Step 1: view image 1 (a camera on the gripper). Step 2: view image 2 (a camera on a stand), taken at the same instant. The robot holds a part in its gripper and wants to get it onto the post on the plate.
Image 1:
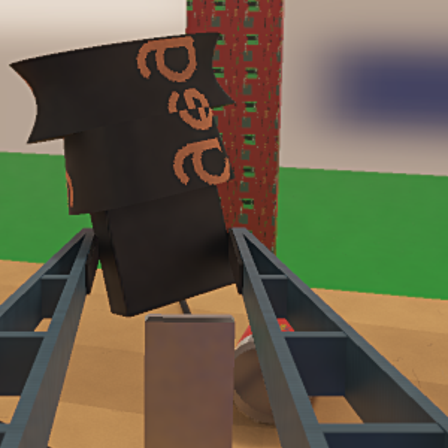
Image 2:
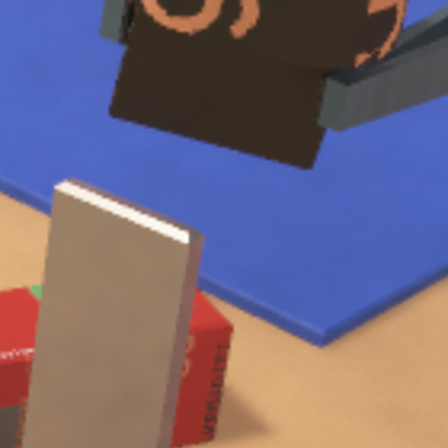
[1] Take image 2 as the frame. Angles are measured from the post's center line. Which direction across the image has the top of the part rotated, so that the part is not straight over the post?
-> Right
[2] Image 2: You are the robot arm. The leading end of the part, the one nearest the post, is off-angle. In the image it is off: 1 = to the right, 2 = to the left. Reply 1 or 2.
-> 2
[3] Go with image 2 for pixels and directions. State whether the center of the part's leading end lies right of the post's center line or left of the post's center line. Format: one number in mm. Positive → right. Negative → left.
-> 8
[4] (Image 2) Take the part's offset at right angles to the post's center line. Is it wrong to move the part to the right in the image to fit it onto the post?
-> Yes
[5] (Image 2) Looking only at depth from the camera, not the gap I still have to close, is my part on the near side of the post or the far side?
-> It's on the far side.
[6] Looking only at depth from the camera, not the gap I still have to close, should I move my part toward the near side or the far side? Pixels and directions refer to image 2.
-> Toward the near side.
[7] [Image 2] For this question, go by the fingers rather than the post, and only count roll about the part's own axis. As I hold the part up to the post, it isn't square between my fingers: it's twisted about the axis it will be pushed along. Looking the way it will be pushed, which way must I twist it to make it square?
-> Clockwise
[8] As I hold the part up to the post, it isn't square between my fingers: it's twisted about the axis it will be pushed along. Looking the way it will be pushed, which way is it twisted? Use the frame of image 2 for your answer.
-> Counterclockwise
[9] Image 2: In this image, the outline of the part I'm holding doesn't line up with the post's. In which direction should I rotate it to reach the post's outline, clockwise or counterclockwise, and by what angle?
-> Clockwise, 27.3°.
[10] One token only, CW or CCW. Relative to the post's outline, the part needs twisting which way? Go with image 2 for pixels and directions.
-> CW
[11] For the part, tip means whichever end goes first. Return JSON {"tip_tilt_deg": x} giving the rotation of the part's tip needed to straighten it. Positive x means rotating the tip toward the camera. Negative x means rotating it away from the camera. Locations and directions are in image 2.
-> {"tip_tilt_deg": 15.0}
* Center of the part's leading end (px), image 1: (175, 298)
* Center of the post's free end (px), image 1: (189, 315)
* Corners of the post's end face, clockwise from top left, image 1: (148, 313), (230, 314), (231, 317), (148, 316)
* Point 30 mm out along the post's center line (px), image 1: (192, 163)
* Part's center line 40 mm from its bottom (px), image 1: (127, 79)
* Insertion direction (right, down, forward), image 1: [-0.01, 0.99, 0.15]
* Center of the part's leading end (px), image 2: (214, 121)
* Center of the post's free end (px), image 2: (129, 204)
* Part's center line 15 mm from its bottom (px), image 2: (250, 9)
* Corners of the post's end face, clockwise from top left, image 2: (64, 181), (72, 177), (196, 228), (188, 233)
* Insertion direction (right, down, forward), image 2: [-0.10, 0.78, 0.62]
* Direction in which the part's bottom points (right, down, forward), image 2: [-0.17, 0.57, 0.80]
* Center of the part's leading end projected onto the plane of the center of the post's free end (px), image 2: (204, 184)
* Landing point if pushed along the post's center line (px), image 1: (175, 337)
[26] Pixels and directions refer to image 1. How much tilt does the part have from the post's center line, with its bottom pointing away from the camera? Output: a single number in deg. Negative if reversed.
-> -9.5
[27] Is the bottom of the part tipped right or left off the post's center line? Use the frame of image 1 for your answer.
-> Right
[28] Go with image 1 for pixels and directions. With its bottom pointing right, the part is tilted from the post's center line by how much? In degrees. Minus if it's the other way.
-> 13.3
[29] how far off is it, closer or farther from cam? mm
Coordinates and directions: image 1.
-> closer, 10 mm
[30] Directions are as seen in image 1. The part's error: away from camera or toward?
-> Toward the camera.
